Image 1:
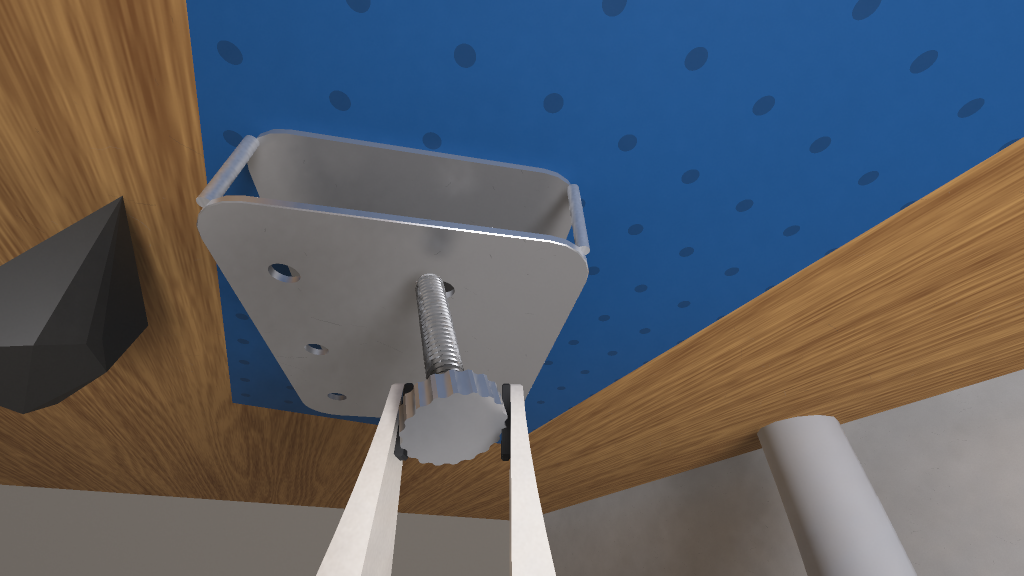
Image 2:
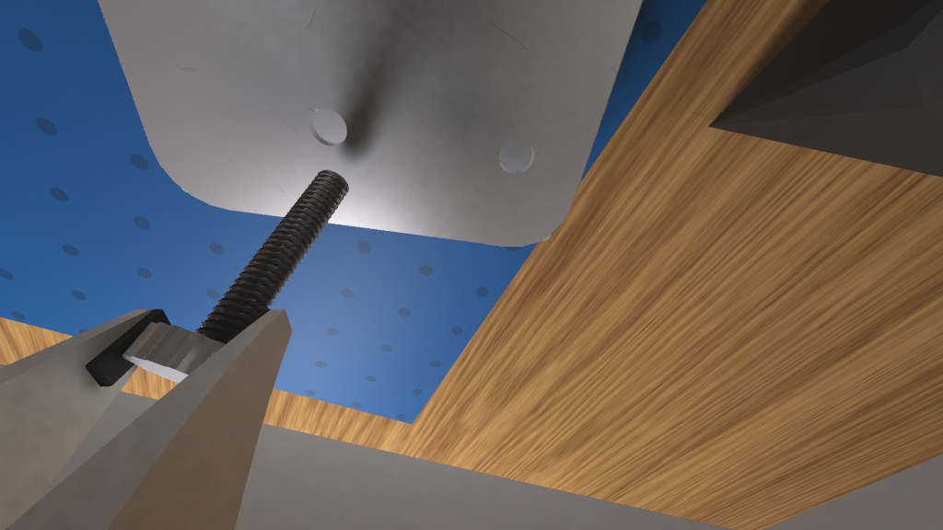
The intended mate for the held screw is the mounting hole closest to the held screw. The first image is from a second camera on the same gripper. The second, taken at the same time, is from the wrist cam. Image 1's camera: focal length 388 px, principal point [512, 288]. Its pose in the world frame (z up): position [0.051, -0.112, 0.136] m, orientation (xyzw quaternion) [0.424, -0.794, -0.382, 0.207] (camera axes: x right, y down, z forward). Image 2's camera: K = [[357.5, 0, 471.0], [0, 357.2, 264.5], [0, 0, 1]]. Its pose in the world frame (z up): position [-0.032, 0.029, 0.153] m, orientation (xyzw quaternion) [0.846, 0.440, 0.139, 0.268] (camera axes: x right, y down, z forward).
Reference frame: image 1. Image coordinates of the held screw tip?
[429, 284]
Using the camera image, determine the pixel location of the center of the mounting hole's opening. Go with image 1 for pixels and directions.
[440, 289]
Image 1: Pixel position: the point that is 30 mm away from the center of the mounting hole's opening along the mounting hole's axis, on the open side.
[431, 358]
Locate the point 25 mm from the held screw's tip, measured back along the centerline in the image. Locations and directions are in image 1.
[437, 328]
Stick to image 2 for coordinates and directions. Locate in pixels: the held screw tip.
[334, 182]
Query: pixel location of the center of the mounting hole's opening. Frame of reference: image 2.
[328, 127]
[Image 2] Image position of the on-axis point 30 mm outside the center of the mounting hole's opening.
[285, 161]
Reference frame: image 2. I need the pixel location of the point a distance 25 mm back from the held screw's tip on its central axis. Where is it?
[289, 244]
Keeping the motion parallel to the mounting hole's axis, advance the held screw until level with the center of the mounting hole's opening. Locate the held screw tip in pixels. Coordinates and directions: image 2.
[342, 171]
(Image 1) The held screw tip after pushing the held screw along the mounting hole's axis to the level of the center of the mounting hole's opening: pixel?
[432, 266]
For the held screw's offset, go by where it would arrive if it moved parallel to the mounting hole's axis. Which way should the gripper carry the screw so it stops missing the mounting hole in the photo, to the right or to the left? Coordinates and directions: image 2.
It should carry it to the left.
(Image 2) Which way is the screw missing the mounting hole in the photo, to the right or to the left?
It's missing it to the right.
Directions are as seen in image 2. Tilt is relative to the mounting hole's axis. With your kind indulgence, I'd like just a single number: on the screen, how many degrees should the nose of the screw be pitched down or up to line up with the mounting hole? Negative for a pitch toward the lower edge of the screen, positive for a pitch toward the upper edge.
-18°
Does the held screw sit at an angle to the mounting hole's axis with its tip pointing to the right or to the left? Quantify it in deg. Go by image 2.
right, 15°
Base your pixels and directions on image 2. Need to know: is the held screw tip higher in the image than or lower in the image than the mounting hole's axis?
lower
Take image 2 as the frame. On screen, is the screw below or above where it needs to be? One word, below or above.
below
